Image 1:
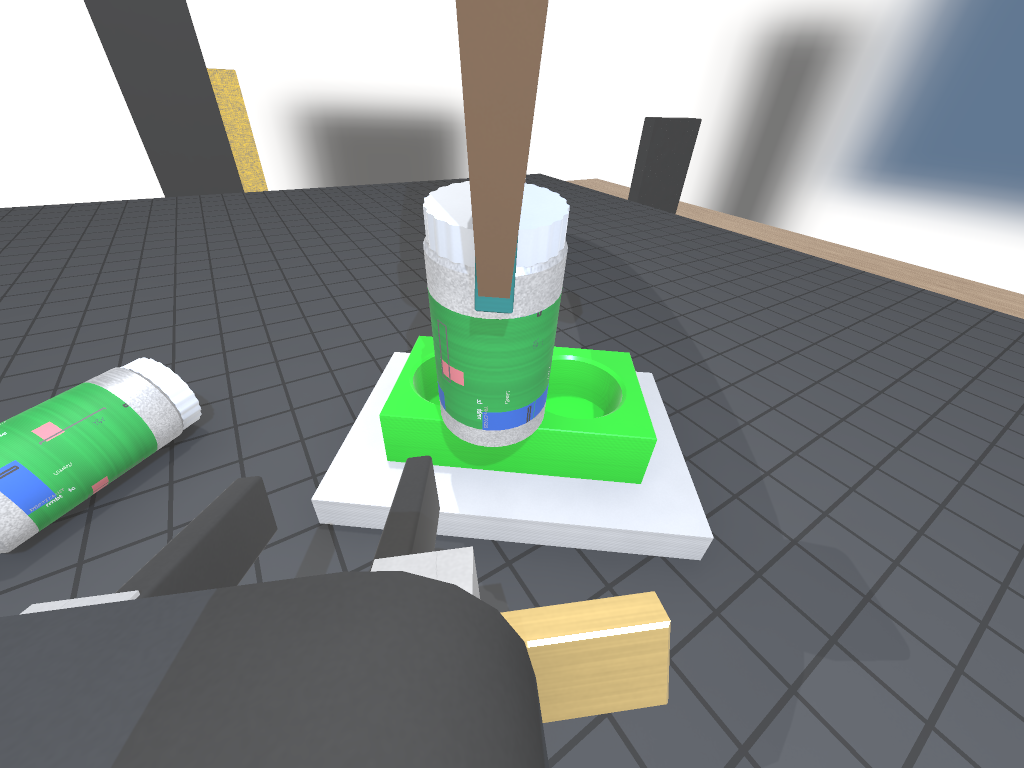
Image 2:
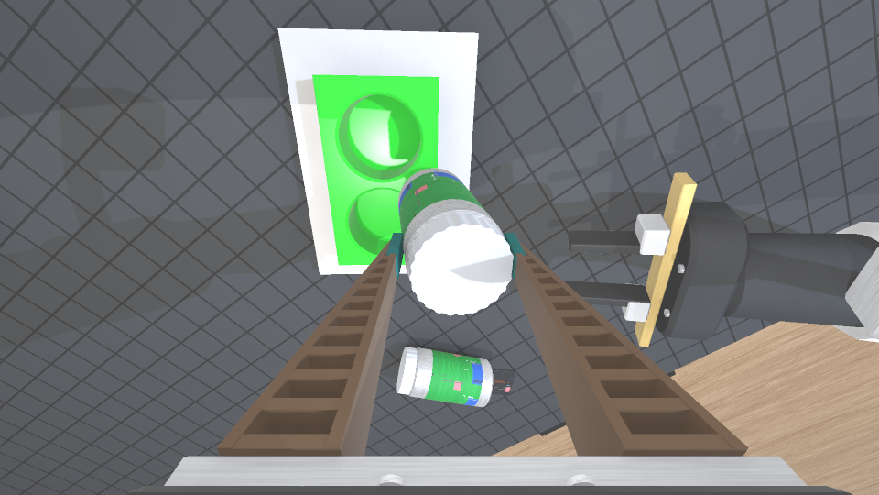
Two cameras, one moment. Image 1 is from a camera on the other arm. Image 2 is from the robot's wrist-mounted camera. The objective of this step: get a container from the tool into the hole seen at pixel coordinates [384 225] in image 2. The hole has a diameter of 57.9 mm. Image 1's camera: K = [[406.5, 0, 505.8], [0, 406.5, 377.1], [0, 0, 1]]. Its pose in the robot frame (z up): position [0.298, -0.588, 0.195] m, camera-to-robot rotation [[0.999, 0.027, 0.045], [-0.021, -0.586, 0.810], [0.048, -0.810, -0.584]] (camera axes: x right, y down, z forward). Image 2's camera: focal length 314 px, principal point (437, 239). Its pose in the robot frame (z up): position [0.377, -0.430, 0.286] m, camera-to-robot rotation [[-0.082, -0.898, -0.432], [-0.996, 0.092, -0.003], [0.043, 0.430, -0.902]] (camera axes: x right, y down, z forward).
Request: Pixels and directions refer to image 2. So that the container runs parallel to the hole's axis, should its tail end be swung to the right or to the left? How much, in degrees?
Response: 6.2° left
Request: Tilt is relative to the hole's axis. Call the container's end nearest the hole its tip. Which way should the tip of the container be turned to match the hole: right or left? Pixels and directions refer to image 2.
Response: Right
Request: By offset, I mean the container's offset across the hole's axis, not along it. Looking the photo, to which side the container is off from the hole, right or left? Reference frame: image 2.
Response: Right
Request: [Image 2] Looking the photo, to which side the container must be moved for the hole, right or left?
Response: Left
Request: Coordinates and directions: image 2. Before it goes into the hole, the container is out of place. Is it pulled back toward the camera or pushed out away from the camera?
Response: Pulled back
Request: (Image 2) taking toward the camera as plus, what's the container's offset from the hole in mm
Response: +26.4 mm
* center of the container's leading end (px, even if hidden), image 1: (492, 408)
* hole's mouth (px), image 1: (462, 374)
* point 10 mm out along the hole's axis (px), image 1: (462, 360)
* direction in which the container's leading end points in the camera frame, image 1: [-0.03, 0.74, 0.67]
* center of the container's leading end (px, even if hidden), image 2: (432, 202)
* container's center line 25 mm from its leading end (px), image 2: (437, 214)
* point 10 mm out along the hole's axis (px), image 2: (383, 230)
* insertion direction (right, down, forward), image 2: [-0.04, -0.43, 0.90]
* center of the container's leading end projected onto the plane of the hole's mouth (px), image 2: (432, 199)
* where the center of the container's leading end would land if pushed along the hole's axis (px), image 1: (492, 419)
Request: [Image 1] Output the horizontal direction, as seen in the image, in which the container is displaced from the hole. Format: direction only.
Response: right
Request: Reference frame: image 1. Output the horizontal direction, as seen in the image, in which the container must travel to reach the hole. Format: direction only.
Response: left
